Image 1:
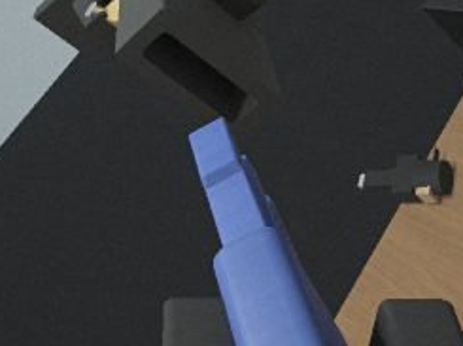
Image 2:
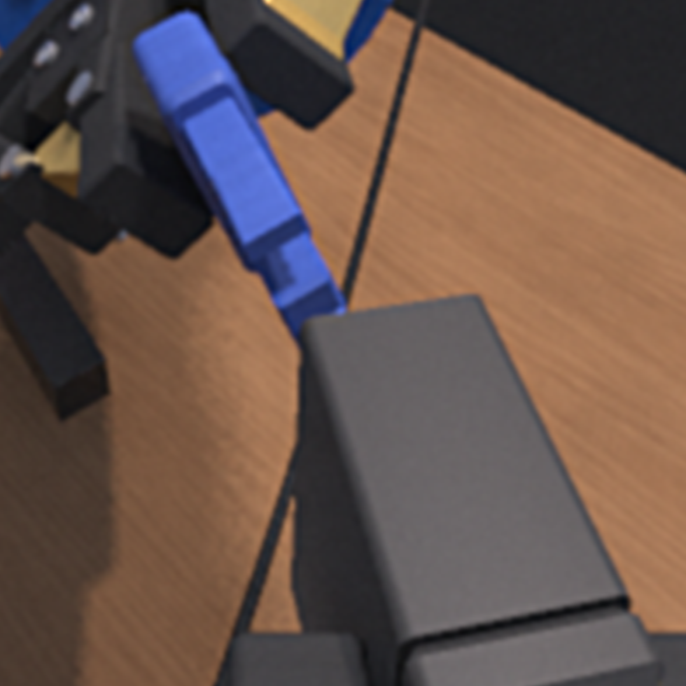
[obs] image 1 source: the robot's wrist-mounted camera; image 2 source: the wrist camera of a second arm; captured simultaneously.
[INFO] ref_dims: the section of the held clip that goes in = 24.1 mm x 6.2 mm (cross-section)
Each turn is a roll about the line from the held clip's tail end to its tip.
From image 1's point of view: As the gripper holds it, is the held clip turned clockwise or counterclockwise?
counterclockwise

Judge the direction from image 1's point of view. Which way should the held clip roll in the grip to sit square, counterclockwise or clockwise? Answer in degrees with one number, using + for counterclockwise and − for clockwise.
-26
